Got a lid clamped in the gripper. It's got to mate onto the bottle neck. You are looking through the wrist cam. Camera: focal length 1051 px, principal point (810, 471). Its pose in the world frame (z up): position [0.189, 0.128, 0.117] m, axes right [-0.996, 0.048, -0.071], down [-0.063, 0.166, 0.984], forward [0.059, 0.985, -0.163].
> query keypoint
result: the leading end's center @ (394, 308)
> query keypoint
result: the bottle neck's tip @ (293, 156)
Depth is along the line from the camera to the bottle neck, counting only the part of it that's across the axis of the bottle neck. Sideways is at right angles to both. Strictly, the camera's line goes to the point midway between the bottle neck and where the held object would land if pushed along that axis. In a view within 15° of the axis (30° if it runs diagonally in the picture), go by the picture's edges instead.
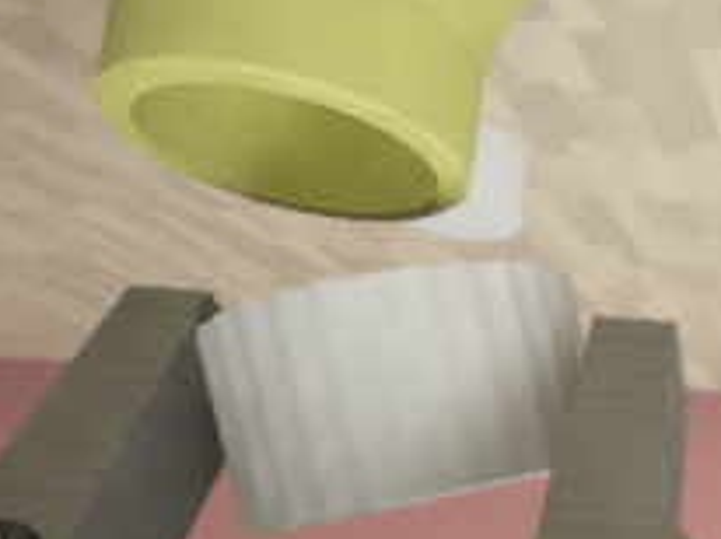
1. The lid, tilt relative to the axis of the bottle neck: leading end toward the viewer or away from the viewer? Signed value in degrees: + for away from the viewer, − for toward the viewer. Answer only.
-3
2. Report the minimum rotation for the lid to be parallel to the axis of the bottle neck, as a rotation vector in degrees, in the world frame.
[12, 16, 0]
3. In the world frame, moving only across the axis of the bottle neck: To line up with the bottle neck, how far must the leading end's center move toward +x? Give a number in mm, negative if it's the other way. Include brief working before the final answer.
Move to the right ≈ -11.3 mm, along [-0.88, 0.48, 0.00]
Move away from the viewer ≈ -12.2 mm, along [0.48, 0.88, 0.00]
x: -11.3 × -0.88 + -12.2 × 0.48 = 4.1 mm
Final answer: 4.1
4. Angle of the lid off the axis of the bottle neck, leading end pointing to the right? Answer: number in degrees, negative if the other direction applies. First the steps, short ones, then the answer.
Leading end at (394, 308)
20 mm back along its center line: (436, 487)
If it were straight, that would be at (368, 489)
The difference has a component of 67.9 px to the right
At about 9.9 px/mm, that's 67.9 / 9.9 = 6.9 mm
Its back end leans asin(6.9 / 20) = 20° that way, so its leading end points to the left
Final answer: -20
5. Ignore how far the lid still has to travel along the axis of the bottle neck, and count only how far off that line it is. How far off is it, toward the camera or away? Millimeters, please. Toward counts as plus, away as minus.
-12.2 mm
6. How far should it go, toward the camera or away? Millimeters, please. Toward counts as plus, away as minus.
+12.2 mm
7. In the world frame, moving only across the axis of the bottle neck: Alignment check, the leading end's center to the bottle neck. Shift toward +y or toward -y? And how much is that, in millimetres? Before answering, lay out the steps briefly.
Move to the right ≈ -11.3 mm, along [-0.88, 0.48, 0.00]
Move away from the viewer ≈ -12.2 mm, along [0.48, 0.88, 0.00]
y: -11.3 × 0.48 + -12.2 × 0.88 = -16.2 mm
Final answer: 16.2 mm -y
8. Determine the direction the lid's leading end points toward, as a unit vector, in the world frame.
[0.28, -0.21, -0.94]
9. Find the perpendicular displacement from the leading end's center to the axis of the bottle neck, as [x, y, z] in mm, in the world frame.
[4.0, -16.1, 0.0]
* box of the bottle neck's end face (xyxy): [101, 68, 462, 221]
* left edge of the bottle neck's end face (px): (102, 110)
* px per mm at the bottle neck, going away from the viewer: 4.0
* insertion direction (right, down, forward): [0.07, -0.98, 0.16]
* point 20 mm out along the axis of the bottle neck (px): (261, 358)
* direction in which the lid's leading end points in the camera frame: [-0.22, -0.98, -0.04]
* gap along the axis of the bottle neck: 9.6 mm
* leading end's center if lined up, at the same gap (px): (278, 251)
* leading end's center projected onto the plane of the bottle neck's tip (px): (406, 225)
